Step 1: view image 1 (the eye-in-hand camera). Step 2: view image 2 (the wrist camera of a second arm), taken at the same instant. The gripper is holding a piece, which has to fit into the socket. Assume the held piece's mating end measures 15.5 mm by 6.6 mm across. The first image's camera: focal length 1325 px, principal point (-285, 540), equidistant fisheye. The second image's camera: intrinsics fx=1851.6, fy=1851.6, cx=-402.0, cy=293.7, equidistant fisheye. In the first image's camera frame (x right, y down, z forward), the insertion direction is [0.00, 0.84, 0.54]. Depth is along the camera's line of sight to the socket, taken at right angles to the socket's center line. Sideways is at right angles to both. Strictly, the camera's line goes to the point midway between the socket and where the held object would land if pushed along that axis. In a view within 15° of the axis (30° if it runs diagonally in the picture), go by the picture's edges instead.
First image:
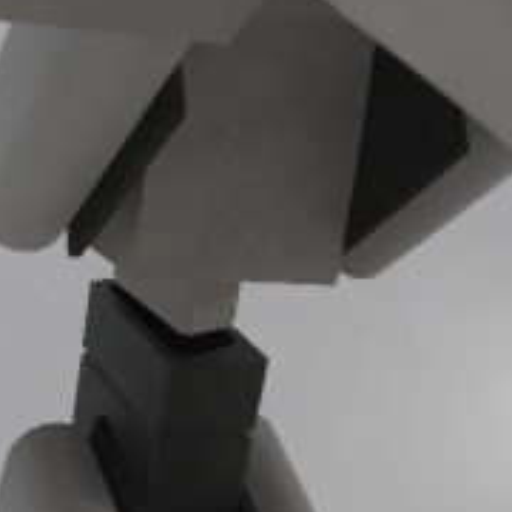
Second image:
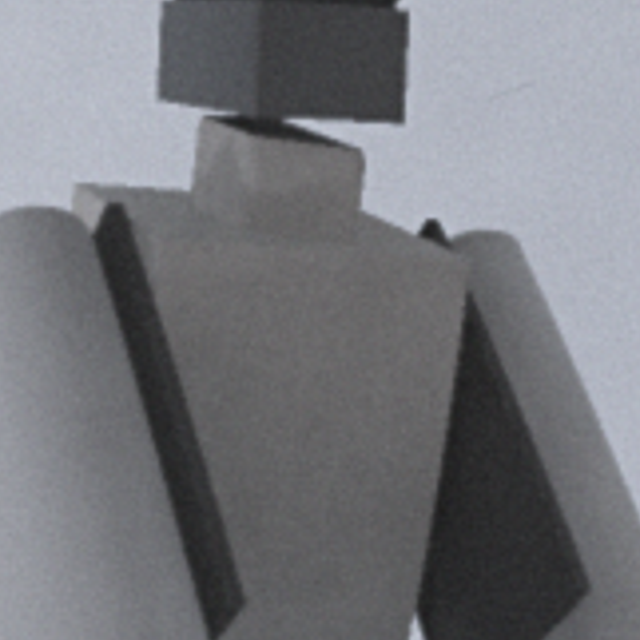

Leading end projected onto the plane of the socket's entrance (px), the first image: (175, 317)
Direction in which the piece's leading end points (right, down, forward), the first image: [-0.02, 0.88, 0.47]
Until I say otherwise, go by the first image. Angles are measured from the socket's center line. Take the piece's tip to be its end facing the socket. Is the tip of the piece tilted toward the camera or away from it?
toward
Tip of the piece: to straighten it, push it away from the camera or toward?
Away
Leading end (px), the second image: (272, 129)
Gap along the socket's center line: 1.1 mm
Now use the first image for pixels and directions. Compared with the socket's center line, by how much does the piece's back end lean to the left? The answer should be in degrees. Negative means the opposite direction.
0
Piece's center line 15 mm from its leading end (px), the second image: (243, 369)
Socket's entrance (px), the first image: (176, 318)
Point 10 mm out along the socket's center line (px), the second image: (263, 275)
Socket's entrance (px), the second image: (273, 111)
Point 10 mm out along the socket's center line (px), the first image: (191, 210)
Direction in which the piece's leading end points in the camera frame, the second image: [0.05, -0.97, -0.22]
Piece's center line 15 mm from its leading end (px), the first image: (200, 140)
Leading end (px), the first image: (177, 306)
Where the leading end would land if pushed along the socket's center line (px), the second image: (273, 111)
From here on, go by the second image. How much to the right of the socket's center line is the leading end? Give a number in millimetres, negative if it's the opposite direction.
0.0
